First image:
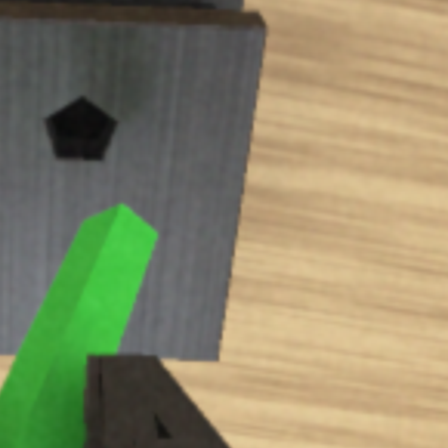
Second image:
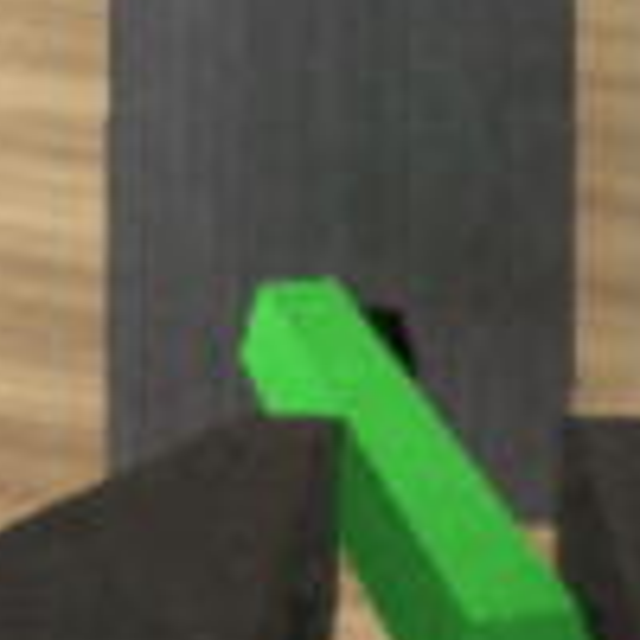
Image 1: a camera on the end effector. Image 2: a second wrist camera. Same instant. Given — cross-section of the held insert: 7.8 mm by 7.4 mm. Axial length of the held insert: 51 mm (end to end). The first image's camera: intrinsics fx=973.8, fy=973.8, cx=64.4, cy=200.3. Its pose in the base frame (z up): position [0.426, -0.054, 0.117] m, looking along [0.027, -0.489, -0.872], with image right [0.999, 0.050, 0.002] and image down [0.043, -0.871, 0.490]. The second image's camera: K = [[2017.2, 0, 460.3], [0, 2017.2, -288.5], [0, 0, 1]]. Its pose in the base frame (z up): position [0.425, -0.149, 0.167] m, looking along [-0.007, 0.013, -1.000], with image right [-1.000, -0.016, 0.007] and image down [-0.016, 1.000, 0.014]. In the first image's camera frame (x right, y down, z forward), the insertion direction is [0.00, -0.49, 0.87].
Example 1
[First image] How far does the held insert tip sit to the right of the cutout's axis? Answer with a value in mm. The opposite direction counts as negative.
3.3
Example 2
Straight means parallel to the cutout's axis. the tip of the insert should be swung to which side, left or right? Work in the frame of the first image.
left
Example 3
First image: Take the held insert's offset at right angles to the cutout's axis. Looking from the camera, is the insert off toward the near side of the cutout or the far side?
Far side
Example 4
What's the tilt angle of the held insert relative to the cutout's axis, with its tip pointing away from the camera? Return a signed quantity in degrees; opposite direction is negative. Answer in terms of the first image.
1
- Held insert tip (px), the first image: (119,237)
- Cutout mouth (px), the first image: (80,132)
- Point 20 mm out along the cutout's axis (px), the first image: (84,225)
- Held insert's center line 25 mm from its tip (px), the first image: (53,394)
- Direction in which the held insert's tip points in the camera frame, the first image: [0.26, -0.47, 0.84]
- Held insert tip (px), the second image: (298,331)
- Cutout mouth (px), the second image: (365,356)
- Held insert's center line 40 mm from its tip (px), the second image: (456,582)
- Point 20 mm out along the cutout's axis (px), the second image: (352,461)
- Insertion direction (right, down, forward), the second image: [-0.01, -0.01, 1.00]
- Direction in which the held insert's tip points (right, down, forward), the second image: [-0.27, -0.01, 0.96]
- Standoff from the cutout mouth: 12.4 mm
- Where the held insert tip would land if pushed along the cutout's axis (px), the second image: (310,276)
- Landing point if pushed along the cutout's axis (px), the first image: (113,180)
